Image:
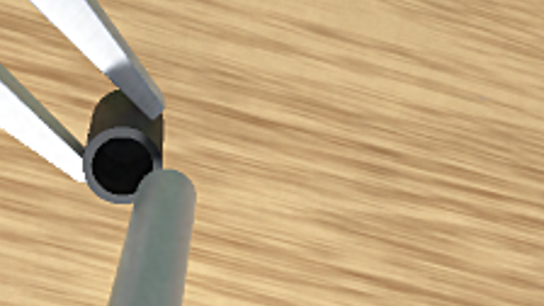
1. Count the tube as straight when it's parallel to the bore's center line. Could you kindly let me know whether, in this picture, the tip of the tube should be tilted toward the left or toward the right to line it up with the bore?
The tip should be tilted toward the left.
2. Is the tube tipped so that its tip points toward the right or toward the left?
Its tip points toward the right.
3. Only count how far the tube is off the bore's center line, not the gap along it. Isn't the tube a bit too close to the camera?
No
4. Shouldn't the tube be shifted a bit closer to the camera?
Yes
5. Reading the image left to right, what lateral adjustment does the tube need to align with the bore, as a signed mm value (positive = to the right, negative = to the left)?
-9.2 mm
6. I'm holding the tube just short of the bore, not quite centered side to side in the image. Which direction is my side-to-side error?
Rightward.
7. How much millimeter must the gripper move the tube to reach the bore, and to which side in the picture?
9.2 mm to the left
